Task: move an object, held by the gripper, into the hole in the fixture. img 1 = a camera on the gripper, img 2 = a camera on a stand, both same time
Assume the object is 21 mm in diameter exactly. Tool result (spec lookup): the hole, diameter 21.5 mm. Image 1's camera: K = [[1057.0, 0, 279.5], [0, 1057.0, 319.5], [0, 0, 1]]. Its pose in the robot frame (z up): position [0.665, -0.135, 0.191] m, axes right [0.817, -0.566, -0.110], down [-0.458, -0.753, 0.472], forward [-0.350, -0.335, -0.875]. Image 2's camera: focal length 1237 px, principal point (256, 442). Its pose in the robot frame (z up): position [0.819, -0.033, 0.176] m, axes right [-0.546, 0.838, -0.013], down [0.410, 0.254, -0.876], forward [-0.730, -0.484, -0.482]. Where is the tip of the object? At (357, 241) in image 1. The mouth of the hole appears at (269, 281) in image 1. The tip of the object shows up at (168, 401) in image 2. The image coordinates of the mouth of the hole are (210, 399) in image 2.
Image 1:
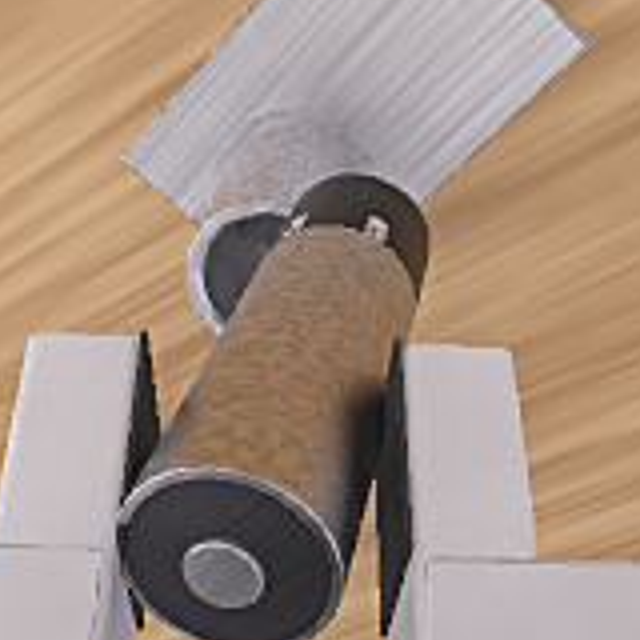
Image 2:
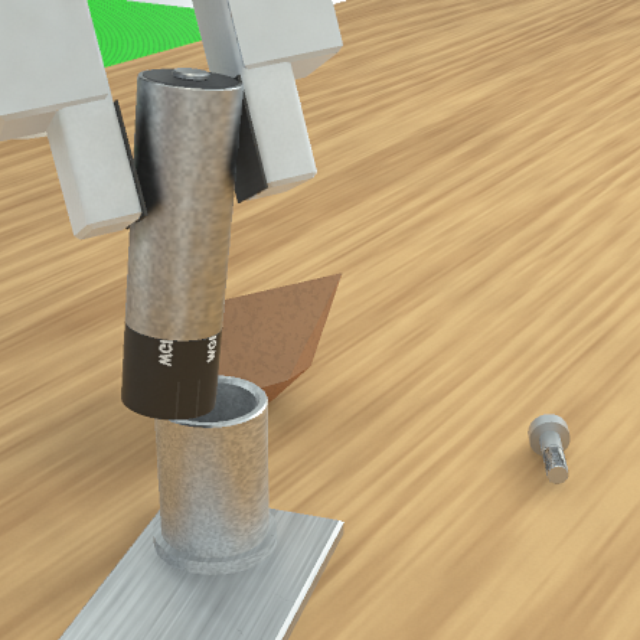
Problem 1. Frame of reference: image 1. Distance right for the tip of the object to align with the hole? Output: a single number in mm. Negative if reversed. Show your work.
Leading end at (357, 241), hole at (269, 281)
Gap along the axis ≈ 7.2 mm
Pushed straight in, it lands at (360, 222)
Its miss has a component of 77.2 px right
Scale that way ≈ 6.55 px/mm
Offset = 77.2 / 6.55 = 11.8 mm
Answer: -11.8

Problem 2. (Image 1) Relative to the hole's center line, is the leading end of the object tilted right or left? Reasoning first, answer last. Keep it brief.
Leading end at (357, 241)
50 mm back along its center line: (278, 438)
If it were straight, that would be at (335, 440)
The difference has a component of 56.4 px left
At about 9.74 px/mm, that's 56.4 / 9.74 = 5.8 mm
Its tail end leans asin(5.8 / 50) = 7° that way, so its leading end points right
Answer: right

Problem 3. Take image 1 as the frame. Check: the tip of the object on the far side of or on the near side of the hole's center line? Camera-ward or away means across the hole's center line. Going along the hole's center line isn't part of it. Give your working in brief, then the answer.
Image 1: leading end at (357, 241), hole at (269, 281)
Image 2: leading end at (168, 401), hole at (210, 399)
Let g be the gap along the axis, d the offset away from image 1's camera, and s the offset to the right in image 1
s ≈ 11.8 mm
In image 1 it looks -8.8 mm out along the axis: 0.46 g + 0.89 d - 0.07 s = -8.8
In image 2 it looks -0.1 mm out along the axis: 0.89 g + 0.44 d - 0.08 s = -0.1
Solving: g = 7.2 mm, d = -12.7 mm
Answer: near side
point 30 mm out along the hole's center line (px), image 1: (242, 382)
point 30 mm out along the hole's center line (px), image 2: (206, 279)
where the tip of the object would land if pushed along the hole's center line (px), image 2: (169, 430)
